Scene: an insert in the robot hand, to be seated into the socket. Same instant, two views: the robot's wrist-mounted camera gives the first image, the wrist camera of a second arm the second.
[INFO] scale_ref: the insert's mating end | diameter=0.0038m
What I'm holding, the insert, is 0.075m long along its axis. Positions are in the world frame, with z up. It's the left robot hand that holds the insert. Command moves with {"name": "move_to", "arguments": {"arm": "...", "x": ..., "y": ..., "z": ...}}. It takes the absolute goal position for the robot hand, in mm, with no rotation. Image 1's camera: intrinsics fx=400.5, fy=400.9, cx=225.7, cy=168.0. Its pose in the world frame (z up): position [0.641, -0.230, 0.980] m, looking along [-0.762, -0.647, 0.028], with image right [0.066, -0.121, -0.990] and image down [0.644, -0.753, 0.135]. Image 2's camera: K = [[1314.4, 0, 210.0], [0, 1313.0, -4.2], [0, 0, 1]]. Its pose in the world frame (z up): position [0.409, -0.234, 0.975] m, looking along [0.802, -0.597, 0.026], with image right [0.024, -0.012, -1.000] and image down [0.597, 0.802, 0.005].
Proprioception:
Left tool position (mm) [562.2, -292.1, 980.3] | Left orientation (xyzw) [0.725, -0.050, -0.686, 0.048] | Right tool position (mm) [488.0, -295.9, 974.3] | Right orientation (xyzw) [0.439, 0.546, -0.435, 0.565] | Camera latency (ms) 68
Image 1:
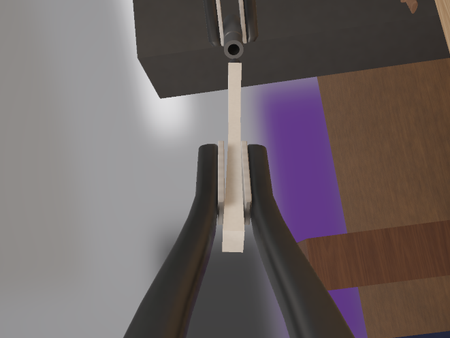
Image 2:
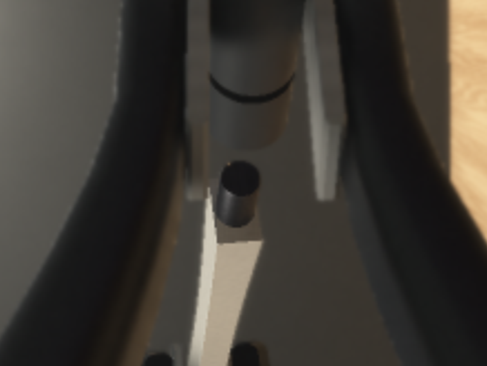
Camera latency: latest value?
68 ms

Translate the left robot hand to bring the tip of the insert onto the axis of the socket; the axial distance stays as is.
{"name": "move_to", "arguments": {"arm": "left", "x": 562.2, "y": -292.1, "z": 980.4}}

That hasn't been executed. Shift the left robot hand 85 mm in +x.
{"name": "move_to", "arguments": {"arm": "left", "x": 647.2, "y": -292.1, "z": 980.3}}
